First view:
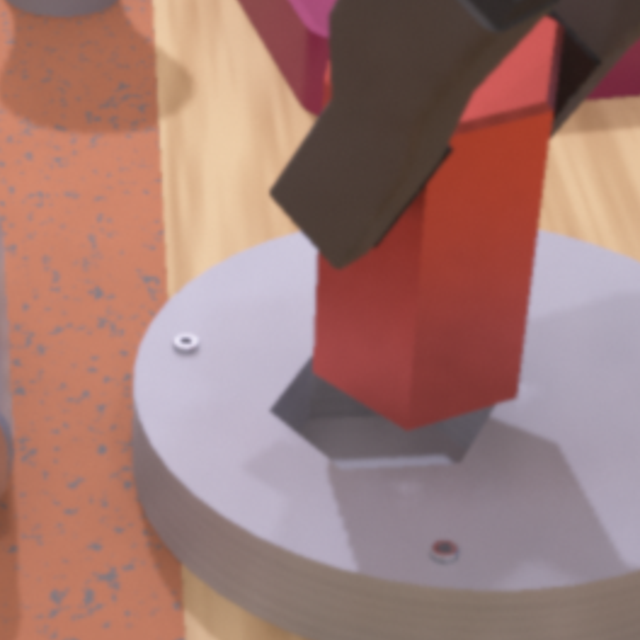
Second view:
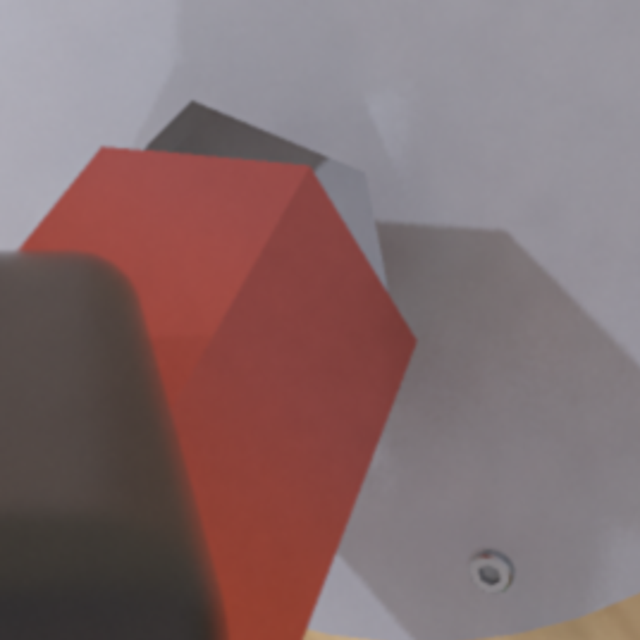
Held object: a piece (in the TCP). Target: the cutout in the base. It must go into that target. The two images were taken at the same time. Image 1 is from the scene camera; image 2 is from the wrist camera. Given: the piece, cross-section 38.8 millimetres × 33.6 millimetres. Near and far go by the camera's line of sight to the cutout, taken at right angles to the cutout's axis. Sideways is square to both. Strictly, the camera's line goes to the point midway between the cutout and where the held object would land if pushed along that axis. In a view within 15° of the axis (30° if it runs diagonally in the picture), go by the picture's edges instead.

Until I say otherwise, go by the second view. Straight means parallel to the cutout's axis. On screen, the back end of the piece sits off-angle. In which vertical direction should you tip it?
Up
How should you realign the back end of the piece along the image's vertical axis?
Tilt it up
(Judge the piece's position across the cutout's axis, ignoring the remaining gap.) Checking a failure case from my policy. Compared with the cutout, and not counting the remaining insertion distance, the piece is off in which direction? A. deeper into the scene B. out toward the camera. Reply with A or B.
B
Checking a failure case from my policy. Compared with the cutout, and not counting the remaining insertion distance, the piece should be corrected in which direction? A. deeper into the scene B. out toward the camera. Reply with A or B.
A
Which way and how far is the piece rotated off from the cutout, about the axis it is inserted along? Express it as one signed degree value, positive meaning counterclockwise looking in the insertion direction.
+14°
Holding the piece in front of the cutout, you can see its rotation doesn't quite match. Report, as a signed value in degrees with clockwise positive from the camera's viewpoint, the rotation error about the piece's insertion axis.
-14 degrees
